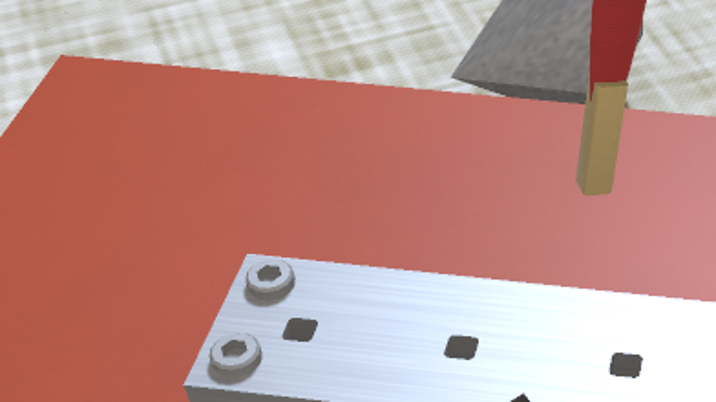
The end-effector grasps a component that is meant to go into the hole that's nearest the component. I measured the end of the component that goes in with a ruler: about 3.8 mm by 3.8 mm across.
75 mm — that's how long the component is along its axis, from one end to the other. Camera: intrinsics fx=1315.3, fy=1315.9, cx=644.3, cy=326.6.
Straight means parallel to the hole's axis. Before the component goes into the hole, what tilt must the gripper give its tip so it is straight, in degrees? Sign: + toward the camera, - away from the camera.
-7°
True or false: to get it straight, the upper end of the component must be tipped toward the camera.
True
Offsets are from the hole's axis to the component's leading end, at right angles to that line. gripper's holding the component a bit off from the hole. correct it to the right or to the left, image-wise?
to the right
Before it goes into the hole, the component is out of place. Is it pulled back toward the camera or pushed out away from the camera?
Pushed out
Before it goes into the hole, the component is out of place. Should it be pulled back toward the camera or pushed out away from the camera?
Pulled back
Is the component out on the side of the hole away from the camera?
Yes
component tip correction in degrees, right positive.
7
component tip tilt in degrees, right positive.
-7
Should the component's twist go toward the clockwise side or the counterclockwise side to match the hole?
clockwise
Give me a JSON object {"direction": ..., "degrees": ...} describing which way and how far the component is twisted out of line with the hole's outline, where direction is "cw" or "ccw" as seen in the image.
{"direction": "ccw", "degrees": 28}
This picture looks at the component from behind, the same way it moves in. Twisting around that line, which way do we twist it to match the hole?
Clockwise.
